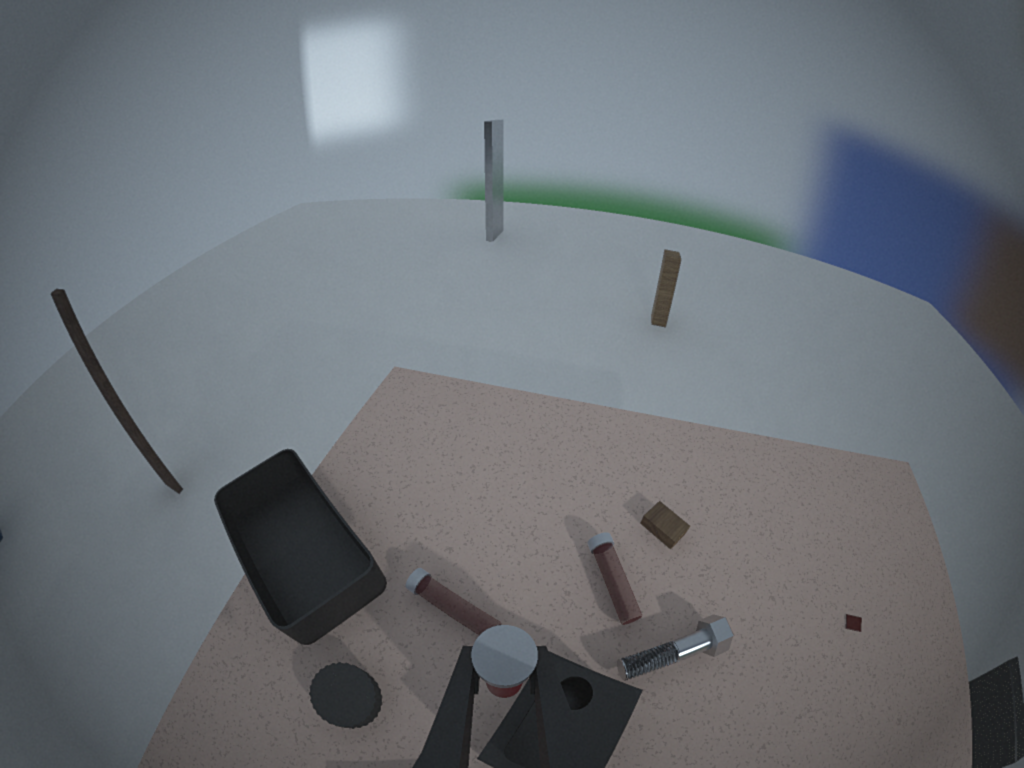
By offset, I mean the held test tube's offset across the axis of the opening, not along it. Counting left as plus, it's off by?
39.8 mm

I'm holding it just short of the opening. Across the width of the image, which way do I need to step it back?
To the right.

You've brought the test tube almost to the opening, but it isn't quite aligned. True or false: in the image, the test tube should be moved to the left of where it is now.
False

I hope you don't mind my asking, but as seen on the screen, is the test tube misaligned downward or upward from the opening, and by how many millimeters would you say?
Upward, 6.0 mm

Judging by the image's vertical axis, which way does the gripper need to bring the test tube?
Down
